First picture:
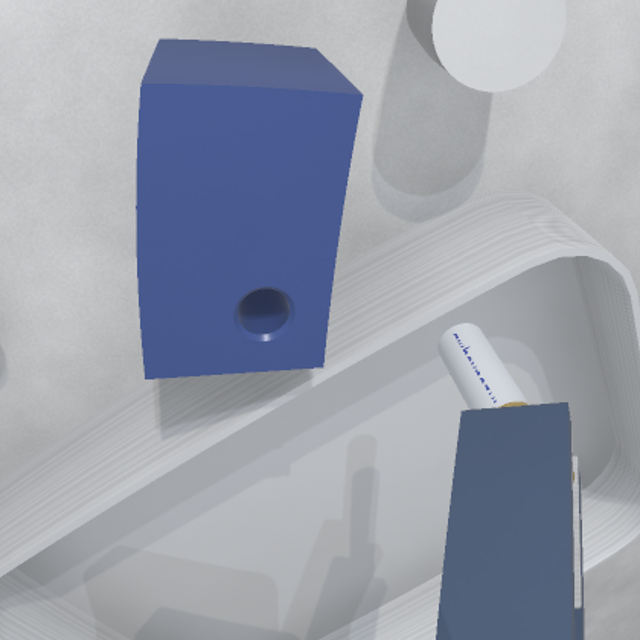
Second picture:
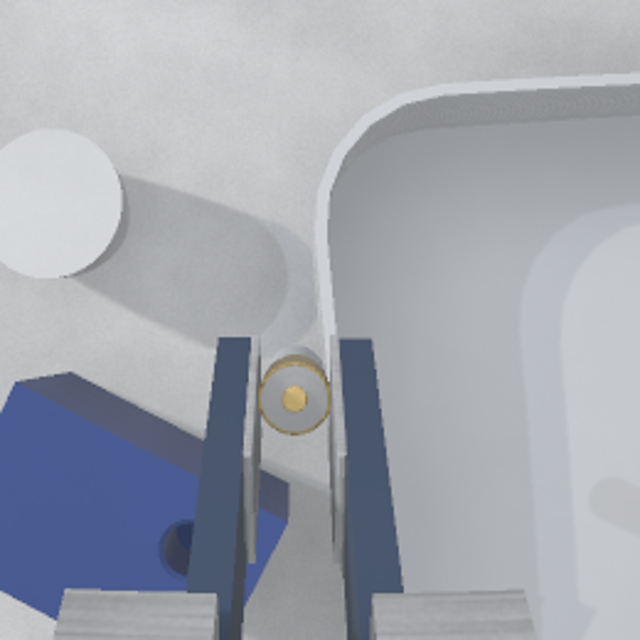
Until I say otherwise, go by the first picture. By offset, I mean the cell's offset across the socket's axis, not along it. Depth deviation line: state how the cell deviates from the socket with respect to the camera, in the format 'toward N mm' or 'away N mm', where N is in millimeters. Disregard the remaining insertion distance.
away 21.8 mm
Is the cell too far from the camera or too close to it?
Too far from the camera, by 21.8 mm.
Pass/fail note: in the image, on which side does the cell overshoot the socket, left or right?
Right
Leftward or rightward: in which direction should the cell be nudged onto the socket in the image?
Leftward
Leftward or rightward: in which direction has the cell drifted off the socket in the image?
Rightward
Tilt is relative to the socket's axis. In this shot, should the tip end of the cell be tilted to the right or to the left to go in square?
It should be tilted to the left.
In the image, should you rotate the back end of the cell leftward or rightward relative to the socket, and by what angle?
Rightward, 2°
